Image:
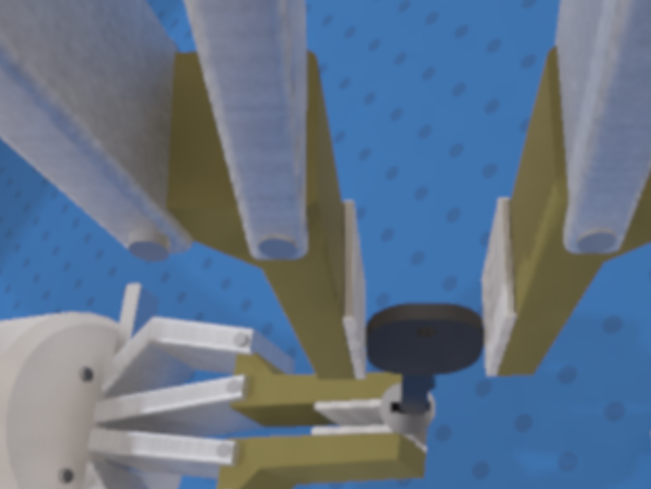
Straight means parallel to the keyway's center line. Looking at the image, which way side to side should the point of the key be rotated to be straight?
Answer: Right
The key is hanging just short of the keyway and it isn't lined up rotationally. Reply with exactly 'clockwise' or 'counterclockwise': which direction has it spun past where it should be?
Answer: counterclockwise
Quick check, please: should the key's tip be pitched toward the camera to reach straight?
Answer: No
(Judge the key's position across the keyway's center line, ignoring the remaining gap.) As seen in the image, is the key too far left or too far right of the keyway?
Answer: Too far right
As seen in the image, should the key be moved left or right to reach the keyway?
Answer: Left
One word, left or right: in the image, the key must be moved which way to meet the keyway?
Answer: left
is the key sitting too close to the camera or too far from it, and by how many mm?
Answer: too close to the camera, 1.2 mm
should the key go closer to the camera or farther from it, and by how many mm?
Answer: farther from the camera, 1.2 mm
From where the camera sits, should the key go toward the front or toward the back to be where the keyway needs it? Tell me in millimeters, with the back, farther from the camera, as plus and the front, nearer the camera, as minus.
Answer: +1.2 mm
